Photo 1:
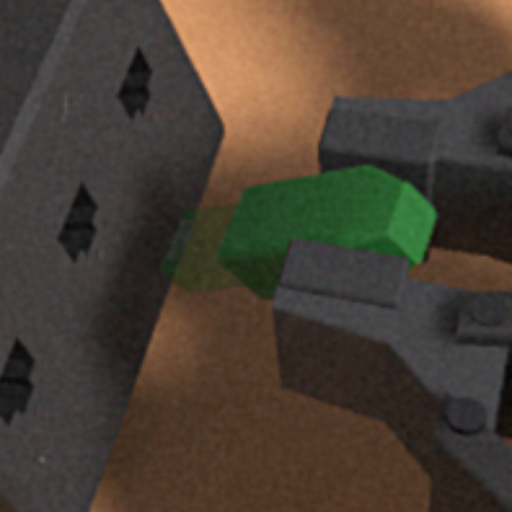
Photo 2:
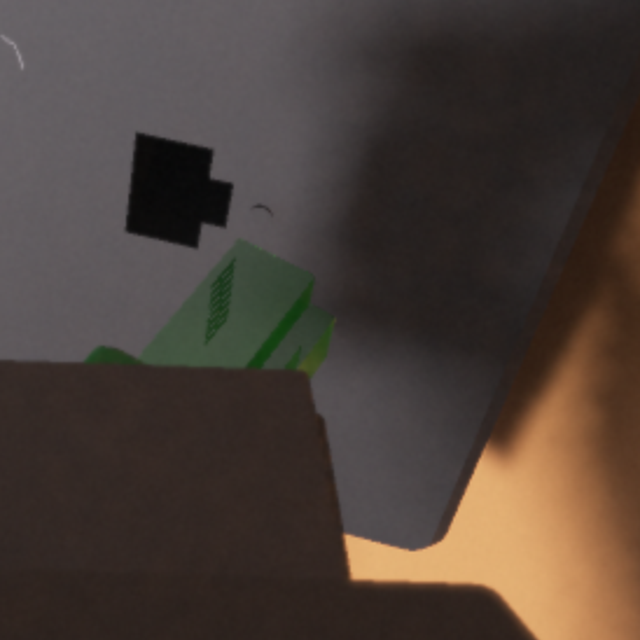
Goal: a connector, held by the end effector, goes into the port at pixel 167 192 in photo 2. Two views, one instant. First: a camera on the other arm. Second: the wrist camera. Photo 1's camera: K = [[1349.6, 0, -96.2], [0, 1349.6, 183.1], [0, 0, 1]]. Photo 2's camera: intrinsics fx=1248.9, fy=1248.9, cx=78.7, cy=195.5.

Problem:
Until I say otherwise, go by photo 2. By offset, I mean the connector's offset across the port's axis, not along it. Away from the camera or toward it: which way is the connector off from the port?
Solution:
toward
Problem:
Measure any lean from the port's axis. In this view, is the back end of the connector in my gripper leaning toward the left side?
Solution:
Yes
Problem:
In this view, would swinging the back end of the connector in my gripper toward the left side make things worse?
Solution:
Yes
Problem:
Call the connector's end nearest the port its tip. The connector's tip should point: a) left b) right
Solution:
a
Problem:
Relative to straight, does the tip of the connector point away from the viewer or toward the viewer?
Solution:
toward
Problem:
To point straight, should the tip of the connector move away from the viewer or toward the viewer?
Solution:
away
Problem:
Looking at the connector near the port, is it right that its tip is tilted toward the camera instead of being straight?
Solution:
Yes
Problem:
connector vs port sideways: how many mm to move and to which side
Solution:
11 mm, left
